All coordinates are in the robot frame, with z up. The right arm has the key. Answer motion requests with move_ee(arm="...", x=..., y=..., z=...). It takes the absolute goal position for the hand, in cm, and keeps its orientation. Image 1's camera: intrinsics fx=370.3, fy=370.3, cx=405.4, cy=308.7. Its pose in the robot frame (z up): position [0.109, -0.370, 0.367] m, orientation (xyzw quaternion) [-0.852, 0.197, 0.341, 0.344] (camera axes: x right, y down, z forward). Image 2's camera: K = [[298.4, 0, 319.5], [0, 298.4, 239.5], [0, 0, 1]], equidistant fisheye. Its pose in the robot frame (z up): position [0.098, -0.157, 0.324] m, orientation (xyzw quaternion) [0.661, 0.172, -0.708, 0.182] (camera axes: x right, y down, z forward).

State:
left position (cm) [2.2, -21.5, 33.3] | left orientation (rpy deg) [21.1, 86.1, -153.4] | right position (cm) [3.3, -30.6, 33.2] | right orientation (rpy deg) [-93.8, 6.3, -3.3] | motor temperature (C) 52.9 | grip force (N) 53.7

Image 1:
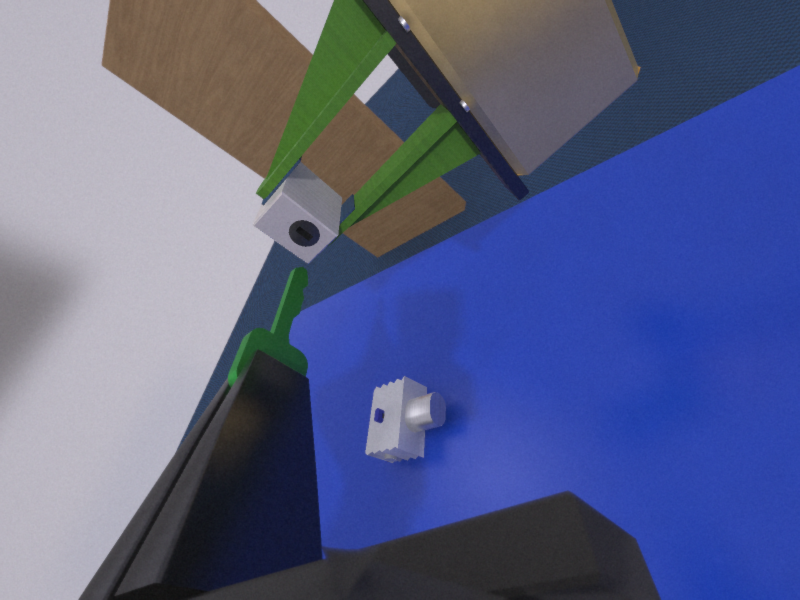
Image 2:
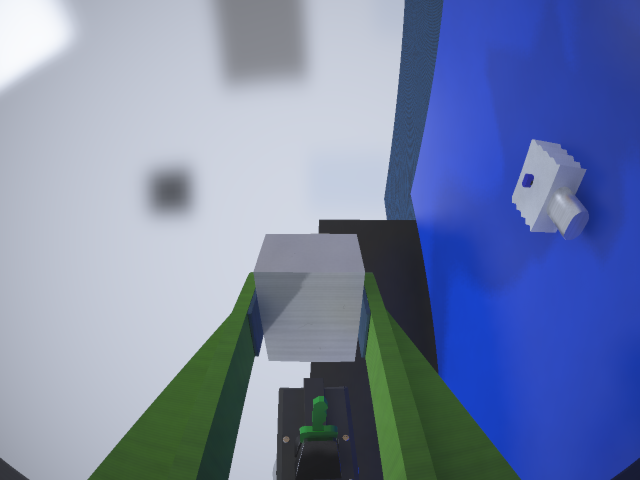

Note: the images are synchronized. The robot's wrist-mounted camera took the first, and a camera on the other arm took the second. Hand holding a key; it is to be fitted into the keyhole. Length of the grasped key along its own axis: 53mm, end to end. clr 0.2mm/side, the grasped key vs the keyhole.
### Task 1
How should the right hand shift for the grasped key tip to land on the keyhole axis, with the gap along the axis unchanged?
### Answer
move_ee(arm="right", x=2.8, y=-30.6, z=33.2)
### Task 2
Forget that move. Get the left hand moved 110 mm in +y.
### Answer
move_ee(arm="left", x=2.2, y=-10.5, z=33.3)
